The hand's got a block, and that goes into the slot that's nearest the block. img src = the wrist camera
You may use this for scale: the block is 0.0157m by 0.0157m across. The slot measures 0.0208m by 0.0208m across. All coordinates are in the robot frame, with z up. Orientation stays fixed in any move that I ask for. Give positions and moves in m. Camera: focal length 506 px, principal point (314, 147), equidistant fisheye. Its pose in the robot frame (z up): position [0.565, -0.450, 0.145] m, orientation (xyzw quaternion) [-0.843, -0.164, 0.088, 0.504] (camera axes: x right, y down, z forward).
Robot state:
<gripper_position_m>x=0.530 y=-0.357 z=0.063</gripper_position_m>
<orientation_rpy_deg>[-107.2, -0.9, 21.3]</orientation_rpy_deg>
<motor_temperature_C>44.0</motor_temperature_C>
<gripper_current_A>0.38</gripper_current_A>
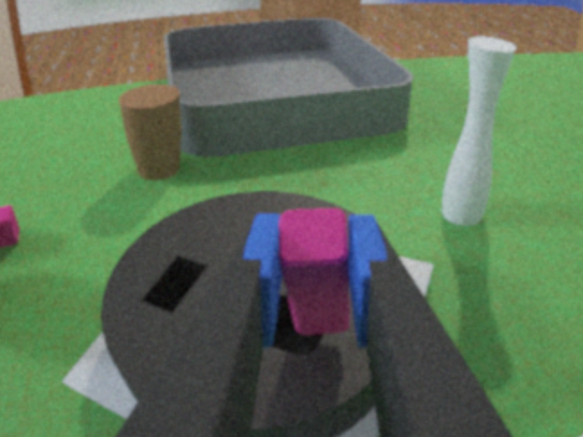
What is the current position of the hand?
x=0.530 y=-0.357 z=0.063
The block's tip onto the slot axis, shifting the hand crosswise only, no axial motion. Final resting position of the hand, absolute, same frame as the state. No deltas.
x=0.521 y=-0.359 z=0.063
